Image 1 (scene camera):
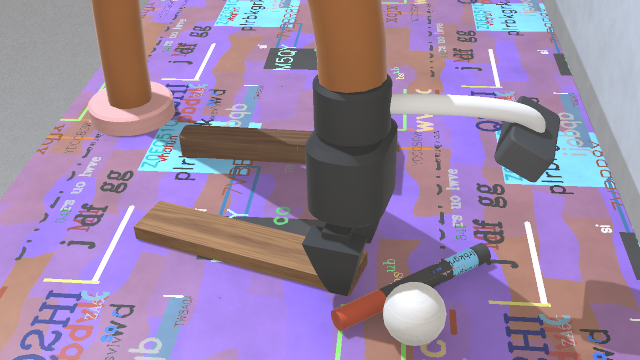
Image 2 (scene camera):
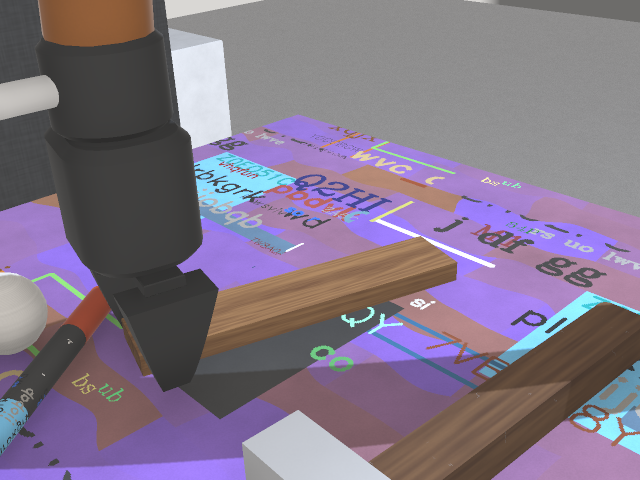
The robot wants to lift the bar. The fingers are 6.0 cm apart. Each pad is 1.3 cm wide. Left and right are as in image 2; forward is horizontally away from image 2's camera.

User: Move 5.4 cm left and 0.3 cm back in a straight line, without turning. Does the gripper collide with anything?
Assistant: Yes
